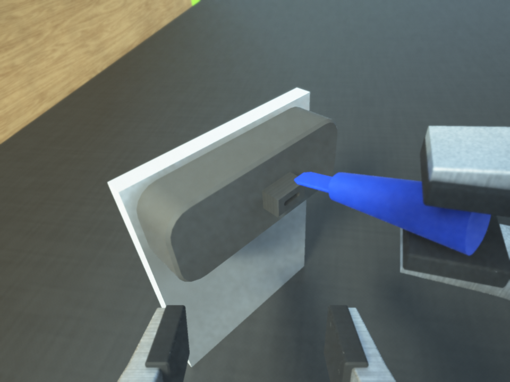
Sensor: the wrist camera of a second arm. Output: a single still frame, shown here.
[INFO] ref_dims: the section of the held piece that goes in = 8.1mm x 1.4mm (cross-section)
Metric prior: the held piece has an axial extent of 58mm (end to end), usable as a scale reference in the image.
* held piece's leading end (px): (299,176)
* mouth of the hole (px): (292,198)
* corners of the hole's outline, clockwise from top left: (284,202), (299,191), (299,195), (284,206)
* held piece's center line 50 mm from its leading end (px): (443,213)
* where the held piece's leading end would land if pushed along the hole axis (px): (293,173)
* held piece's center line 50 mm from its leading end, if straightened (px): (436,248)
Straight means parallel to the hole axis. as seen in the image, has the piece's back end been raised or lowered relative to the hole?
it's been raised.
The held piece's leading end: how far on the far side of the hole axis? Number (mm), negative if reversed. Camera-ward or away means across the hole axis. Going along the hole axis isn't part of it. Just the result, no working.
-7.8
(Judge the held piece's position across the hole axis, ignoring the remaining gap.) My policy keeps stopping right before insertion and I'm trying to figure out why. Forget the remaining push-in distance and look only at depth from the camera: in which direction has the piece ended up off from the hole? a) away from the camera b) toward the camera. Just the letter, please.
b
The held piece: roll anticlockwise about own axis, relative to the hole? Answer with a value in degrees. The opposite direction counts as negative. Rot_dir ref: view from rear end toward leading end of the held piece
0
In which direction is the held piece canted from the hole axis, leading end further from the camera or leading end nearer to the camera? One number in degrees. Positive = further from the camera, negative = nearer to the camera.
11
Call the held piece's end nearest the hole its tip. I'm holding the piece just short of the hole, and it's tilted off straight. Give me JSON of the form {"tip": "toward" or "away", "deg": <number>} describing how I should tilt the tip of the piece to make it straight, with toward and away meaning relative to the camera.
{"tip": "toward", "deg": 11}
